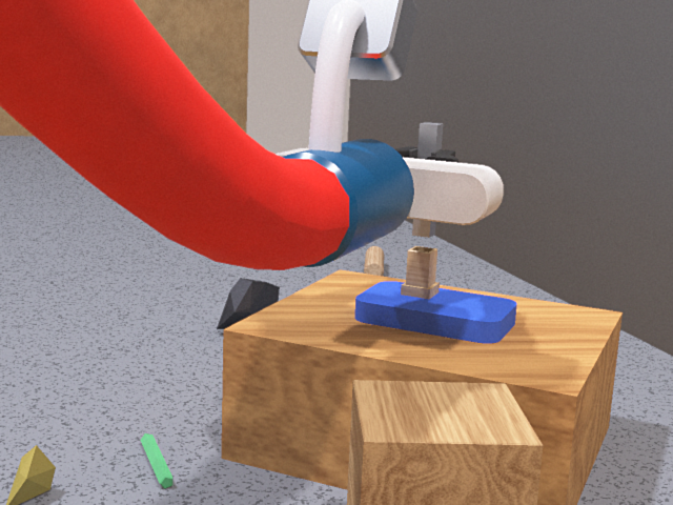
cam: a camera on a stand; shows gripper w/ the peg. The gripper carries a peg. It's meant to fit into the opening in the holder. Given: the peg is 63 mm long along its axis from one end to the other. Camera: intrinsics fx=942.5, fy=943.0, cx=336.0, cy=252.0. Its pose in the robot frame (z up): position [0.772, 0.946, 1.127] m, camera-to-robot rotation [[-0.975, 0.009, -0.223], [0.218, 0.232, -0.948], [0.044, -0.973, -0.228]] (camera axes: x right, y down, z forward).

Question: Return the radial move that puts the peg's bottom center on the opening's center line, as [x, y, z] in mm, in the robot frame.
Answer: [0.0, 0.0, 0.0]
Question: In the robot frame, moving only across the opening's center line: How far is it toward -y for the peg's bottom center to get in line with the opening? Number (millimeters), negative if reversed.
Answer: 0.0
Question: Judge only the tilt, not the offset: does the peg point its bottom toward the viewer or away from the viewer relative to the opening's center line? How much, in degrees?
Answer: Toward, 0.2°
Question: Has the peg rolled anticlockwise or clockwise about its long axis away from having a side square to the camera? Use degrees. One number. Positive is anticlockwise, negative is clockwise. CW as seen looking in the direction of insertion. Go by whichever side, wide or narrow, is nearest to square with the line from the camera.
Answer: -18.0
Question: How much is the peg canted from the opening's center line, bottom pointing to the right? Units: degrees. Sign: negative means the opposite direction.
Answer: -0.2
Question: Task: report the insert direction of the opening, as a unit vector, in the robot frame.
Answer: [0.00, 0.00, -1.00]
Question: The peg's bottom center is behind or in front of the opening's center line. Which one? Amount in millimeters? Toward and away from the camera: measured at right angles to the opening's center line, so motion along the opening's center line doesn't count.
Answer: Unclear from this view: probably between 10.0 mm in front and 2.0 mm behind. I'd look again from closer, or from another side.
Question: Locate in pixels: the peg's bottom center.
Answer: (423, 234)
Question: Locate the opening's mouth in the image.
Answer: (422, 249)
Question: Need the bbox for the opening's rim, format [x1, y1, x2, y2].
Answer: [411, 246, 434, 252]
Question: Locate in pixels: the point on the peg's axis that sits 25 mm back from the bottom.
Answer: (426, 191)
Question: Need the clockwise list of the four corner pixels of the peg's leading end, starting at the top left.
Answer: (412, 235), (418, 232), (435, 234), (429, 237)
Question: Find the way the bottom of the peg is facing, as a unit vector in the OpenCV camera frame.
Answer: [-0.05, 0.97, 0.22]
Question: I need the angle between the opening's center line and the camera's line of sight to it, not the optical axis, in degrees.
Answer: 77.3°
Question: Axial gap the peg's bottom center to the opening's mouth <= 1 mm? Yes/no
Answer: No
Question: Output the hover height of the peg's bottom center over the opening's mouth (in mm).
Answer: 8.4 mm
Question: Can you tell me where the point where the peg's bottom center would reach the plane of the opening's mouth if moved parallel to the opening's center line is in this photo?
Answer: (422, 249)
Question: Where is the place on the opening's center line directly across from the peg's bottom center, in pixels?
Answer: (423, 234)
